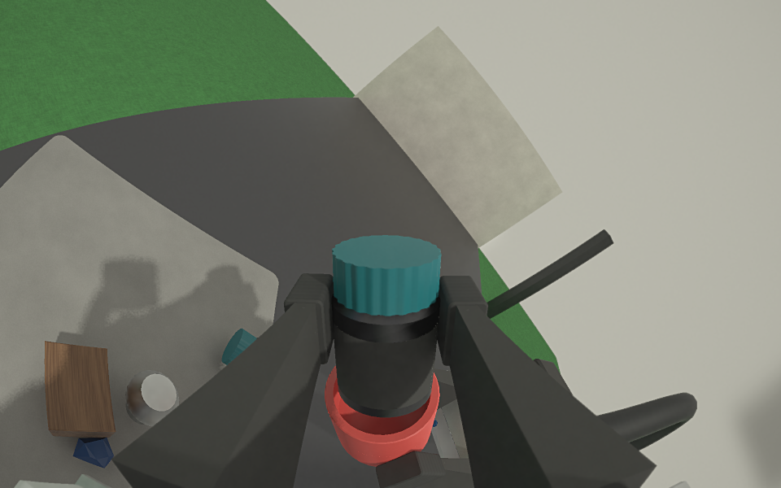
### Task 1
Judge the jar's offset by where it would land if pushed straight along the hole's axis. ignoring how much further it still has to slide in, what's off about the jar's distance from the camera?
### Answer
it's too close
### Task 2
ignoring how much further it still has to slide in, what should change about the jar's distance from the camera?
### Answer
make it farther
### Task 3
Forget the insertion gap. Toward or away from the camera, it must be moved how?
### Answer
Away from the camera
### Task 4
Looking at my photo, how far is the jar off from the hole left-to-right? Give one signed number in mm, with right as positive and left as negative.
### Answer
+1.0 mm
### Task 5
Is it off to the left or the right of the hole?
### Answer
right
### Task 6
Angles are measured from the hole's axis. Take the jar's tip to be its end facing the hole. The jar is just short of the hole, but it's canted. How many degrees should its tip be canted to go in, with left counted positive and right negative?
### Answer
-2°
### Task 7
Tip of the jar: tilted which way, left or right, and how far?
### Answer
2° to the left
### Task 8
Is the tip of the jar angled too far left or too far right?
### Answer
Too far left
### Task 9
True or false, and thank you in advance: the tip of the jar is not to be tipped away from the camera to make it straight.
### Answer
False
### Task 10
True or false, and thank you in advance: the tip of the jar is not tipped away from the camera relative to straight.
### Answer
True
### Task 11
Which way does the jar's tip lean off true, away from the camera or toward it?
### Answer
Toward
